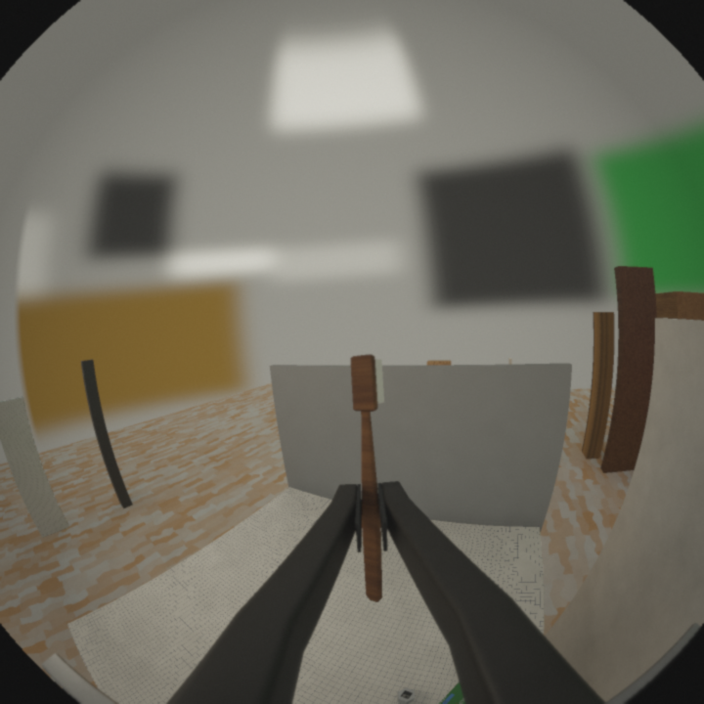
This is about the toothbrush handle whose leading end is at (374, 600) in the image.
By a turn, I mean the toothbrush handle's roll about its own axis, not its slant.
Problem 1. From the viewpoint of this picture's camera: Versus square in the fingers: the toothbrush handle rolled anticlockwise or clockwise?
clockwise

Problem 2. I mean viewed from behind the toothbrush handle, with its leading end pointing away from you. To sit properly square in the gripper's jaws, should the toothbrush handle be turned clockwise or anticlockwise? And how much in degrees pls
anticlockwise, 30°

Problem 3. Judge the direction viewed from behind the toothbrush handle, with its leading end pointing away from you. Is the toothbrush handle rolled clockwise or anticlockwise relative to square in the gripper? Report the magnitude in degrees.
clockwise, 30°
